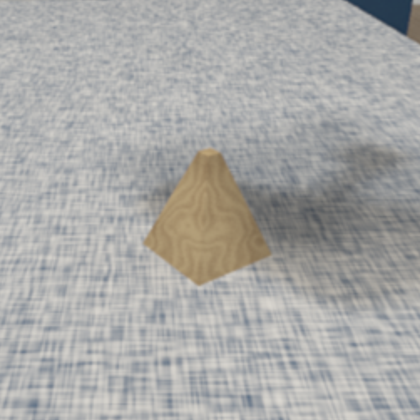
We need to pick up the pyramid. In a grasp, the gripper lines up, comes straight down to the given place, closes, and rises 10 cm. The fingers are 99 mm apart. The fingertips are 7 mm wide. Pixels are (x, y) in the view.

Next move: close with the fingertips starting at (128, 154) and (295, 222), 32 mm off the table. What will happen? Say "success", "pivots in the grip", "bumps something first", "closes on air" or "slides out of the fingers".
success
